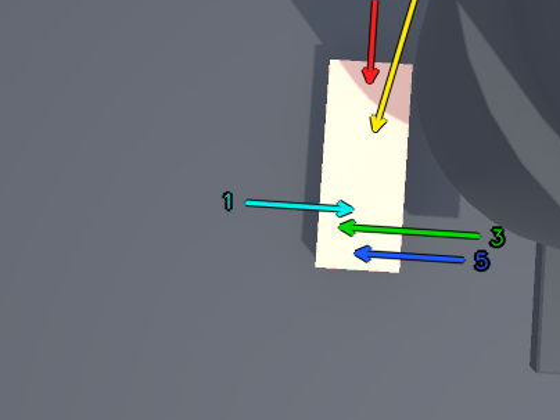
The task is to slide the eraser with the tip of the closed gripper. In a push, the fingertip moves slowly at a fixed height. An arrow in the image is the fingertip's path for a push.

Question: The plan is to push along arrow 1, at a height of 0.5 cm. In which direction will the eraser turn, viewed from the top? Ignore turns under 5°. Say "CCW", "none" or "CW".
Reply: CCW

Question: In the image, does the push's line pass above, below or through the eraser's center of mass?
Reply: Below it

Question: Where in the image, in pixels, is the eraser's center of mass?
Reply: [364, 166]

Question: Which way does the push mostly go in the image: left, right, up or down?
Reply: right
